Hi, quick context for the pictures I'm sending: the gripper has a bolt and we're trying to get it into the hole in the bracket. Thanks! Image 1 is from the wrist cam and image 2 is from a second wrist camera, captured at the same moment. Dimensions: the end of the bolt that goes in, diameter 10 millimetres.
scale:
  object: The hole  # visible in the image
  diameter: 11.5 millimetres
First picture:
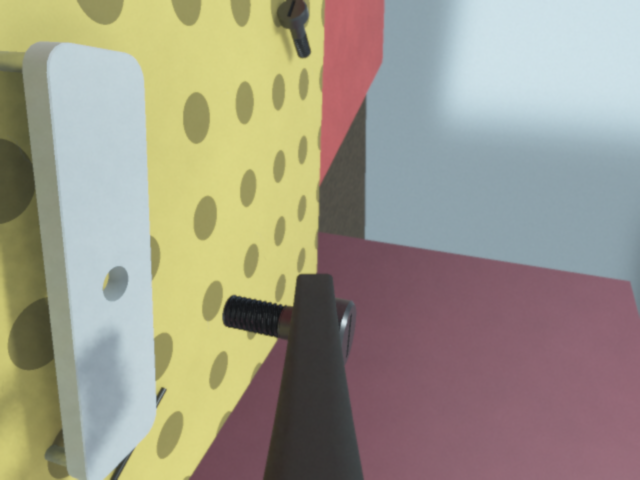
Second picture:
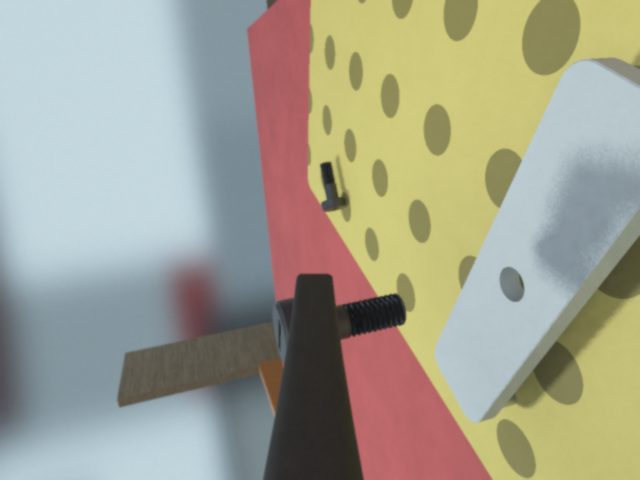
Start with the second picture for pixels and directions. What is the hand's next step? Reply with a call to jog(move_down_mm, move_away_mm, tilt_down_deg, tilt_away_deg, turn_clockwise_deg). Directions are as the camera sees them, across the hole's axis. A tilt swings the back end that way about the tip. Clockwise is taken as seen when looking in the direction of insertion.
jog(0.0, 0.7, 0, 0, 0)
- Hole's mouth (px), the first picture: (116, 283)
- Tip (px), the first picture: (229, 310)
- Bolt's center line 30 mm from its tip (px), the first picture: (327, 331)
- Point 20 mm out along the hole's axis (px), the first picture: (170, 295)
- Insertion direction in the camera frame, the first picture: [-0.95, -0.16, 0.26]
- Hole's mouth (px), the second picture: (511, 284)
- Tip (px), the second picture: (399, 308)
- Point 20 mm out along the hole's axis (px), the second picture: (457, 296)
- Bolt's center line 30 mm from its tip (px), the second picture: (301, 330)
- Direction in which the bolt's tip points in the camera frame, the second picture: [0.95, -0.16, 0.27]
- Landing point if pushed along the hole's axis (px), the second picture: (512, 284)
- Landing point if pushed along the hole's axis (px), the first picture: (115, 285)
